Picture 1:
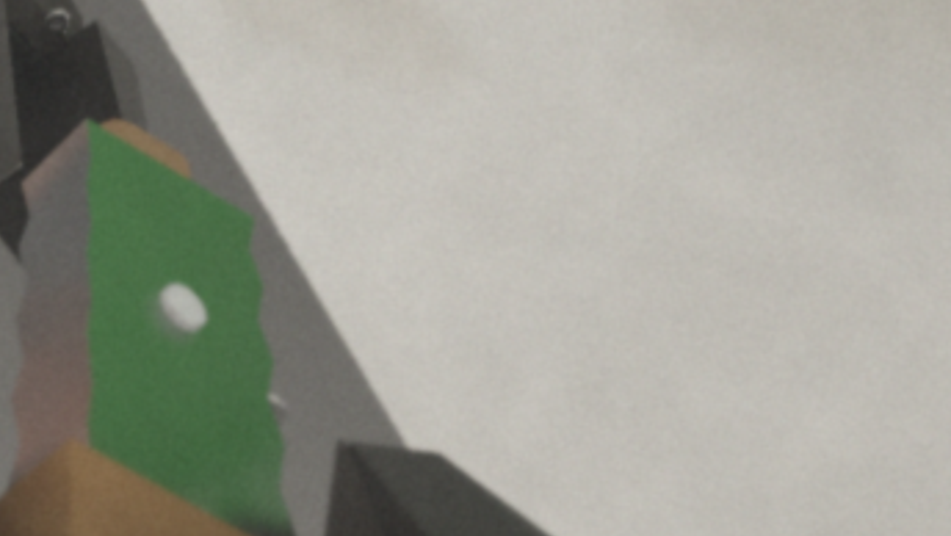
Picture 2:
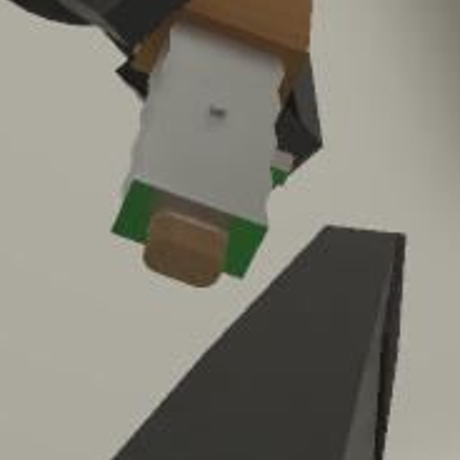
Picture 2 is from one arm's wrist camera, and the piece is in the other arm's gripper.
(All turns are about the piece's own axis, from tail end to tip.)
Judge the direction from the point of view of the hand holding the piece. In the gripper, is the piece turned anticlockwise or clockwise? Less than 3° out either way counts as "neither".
Clockwise
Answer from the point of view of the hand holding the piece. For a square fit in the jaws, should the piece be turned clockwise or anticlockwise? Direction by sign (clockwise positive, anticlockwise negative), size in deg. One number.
-31.7
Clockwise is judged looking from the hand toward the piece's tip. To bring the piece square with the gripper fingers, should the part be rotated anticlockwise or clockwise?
Anticlockwise
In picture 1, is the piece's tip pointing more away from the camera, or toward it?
Away
